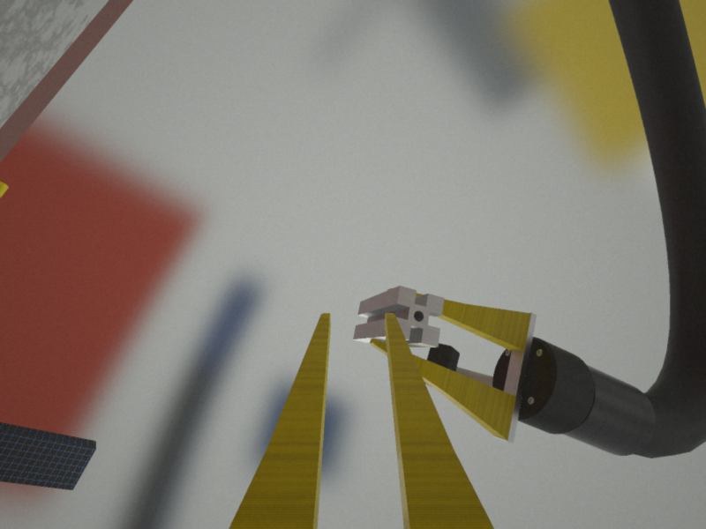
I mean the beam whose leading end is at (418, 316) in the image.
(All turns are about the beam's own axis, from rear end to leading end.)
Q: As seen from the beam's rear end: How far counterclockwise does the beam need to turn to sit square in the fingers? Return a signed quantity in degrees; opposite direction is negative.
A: 8.8

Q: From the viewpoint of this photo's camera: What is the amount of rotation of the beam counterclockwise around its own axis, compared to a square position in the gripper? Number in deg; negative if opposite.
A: 8.8

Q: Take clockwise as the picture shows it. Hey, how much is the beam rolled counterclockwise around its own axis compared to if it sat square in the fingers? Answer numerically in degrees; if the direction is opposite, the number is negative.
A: 8.8

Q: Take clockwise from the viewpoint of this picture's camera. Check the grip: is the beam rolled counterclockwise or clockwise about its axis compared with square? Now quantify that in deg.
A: Counterclockwise, 8.8°
